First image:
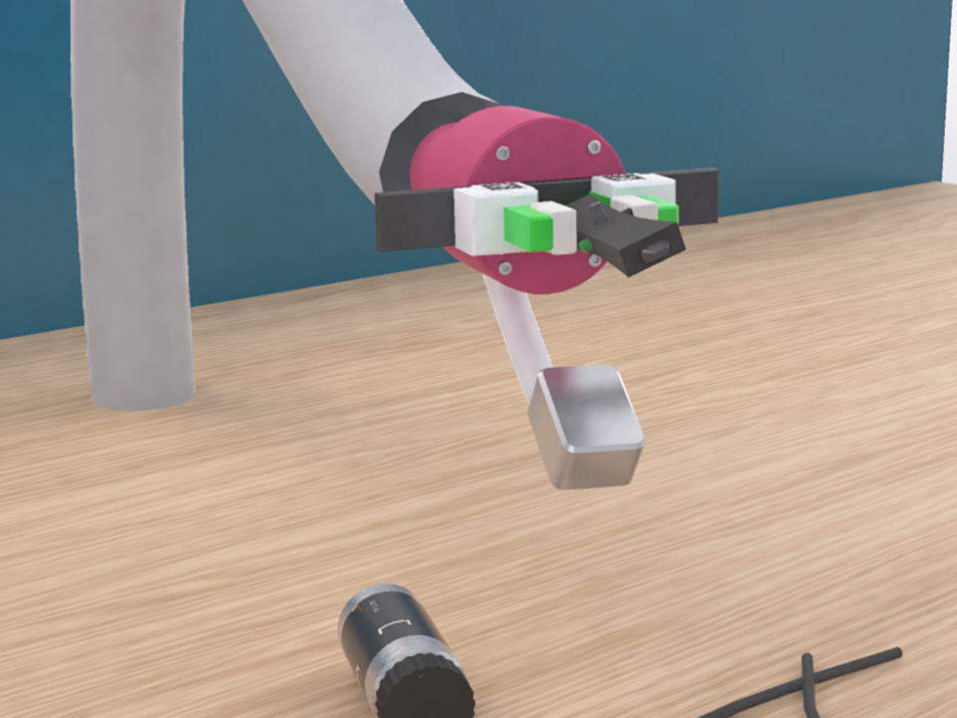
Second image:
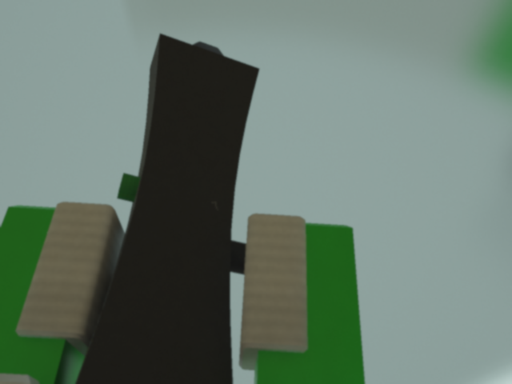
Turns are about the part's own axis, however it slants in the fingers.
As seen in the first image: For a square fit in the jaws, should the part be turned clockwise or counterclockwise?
clockwise
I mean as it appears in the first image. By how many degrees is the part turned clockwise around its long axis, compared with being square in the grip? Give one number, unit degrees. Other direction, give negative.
-20.0
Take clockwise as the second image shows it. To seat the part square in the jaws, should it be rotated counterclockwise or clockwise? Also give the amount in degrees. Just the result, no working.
counterclockwise, 20.0 degrees
